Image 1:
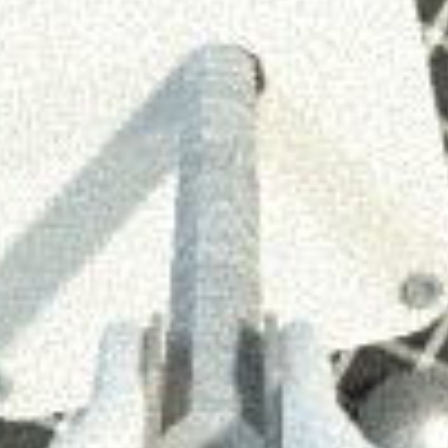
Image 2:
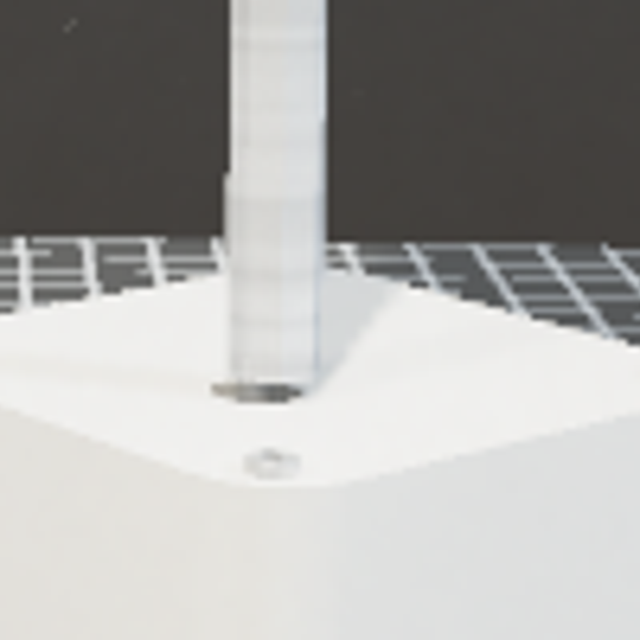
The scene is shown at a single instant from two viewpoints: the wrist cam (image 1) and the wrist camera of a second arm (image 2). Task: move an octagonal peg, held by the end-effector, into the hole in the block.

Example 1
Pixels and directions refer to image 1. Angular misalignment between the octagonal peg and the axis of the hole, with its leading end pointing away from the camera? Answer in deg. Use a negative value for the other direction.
-5
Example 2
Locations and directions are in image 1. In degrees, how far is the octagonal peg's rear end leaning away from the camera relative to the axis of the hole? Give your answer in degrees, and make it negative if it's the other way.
+5
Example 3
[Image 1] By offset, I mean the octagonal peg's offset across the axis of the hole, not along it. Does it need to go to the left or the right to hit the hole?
right
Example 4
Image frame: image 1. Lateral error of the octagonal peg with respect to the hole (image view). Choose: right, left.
Left
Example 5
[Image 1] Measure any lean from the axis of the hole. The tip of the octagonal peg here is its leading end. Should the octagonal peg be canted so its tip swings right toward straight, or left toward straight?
Left
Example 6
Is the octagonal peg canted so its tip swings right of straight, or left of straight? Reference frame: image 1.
Right
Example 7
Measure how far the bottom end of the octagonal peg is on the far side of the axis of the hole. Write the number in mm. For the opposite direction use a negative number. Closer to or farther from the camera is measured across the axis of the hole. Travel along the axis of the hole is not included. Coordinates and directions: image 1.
-1
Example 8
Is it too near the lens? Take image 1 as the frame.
Yes
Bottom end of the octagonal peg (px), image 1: (220, 76)
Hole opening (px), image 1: (228, 80)
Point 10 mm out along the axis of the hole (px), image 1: (230, 105)
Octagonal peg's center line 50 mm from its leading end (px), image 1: (216, 275)
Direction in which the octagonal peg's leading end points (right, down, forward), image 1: [0.01, -0.47, 0.88]
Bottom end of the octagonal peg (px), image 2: (272, 375)
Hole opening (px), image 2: (257, 391)
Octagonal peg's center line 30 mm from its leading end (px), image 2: (278, 42)
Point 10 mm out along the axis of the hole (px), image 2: (261, 284)
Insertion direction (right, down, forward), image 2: [0.00, 0.97, 0.23]
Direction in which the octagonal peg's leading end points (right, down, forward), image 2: [0.01, 0.99, 0.14]
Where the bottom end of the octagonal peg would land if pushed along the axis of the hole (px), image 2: (272, 393)
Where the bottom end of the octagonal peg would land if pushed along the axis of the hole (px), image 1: (219, 72)
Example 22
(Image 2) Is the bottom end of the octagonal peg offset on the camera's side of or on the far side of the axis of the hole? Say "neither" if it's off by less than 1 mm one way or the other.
neither
